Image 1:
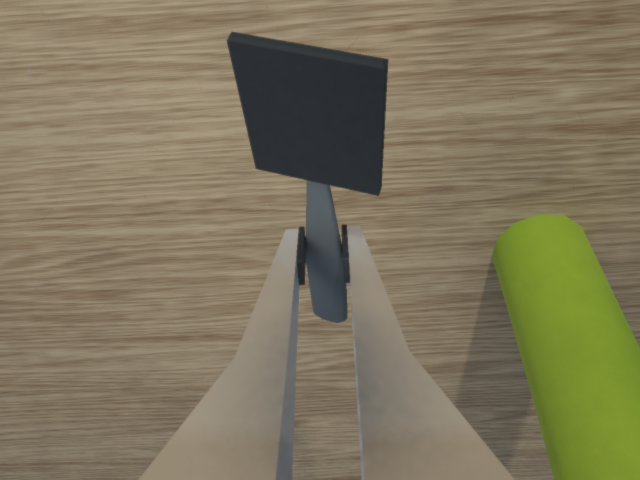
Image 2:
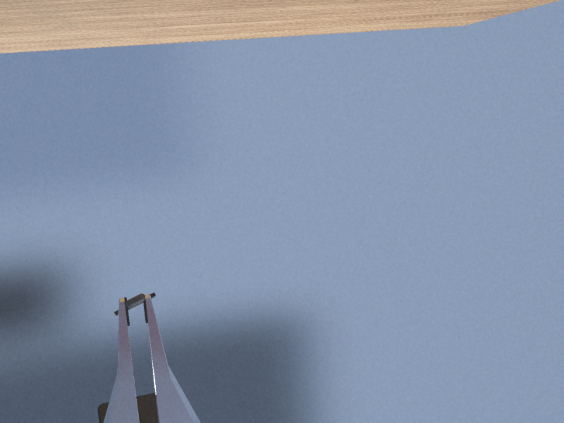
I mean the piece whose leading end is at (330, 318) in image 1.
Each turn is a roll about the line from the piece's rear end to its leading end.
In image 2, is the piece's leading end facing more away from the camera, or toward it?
Toward

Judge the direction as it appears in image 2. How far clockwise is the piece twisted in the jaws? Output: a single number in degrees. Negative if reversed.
-18

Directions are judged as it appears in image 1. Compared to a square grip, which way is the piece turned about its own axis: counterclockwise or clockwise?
Clockwise

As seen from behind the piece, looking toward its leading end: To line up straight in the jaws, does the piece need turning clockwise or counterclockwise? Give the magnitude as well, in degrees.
18° counterclockwise

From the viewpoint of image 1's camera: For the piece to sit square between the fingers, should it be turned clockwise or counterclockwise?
Counterclockwise
